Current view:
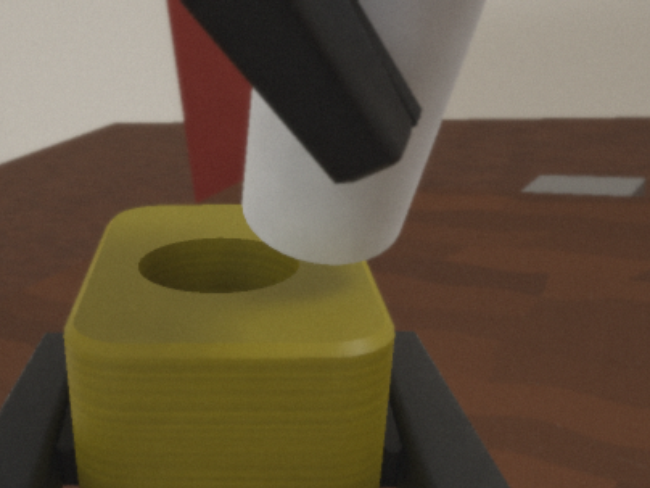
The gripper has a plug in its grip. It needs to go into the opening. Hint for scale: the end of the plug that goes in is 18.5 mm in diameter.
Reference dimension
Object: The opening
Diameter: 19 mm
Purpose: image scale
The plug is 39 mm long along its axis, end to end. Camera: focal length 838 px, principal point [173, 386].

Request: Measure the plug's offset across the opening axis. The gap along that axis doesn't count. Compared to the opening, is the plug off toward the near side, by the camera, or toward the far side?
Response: Toward the near side, 4 mm.

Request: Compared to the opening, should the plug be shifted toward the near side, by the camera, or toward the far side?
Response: Toward the far side, 4 mm.

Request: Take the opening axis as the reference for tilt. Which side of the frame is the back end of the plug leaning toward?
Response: Right

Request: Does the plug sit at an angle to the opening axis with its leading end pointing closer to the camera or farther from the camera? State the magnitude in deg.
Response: farther, 23.1°

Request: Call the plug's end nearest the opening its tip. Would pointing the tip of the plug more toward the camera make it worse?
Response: No

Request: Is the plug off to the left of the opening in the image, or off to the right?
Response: It's off to the right.

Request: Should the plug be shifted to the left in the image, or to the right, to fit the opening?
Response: It should be shifted to the left.

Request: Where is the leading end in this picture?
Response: [321, 209]

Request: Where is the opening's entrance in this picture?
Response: [218, 263]

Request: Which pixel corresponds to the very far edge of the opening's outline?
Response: [222, 237]

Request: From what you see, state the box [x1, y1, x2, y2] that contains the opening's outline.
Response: [138, 238, 298, 293]

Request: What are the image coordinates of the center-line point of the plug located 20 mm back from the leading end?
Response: [361, 32]

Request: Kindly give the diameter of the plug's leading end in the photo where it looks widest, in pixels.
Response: 160 px

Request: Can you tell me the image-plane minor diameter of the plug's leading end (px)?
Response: 102 px

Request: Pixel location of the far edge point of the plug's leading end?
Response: [323, 161]

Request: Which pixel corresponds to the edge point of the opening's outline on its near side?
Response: [212, 293]

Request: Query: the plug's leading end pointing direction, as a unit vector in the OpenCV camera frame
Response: [-0.04, 0.62, 0.78]

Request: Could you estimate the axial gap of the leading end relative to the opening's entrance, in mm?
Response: 8 mm

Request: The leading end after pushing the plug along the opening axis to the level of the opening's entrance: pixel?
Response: [318, 277]

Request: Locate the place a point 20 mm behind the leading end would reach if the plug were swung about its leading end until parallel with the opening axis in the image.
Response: [332, 5]
